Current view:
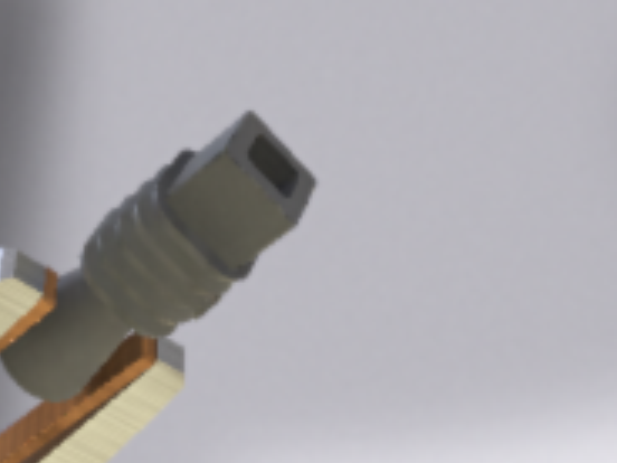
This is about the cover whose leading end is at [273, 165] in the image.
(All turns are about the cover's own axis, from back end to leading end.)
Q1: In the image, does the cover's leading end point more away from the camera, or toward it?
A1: Toward

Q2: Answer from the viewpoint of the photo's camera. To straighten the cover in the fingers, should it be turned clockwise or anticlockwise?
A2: Anticlockwise

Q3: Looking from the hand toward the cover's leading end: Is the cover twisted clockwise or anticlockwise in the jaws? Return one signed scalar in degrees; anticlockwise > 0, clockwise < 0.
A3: 23

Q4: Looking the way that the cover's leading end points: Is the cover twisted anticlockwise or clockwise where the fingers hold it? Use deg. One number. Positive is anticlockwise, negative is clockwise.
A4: 23
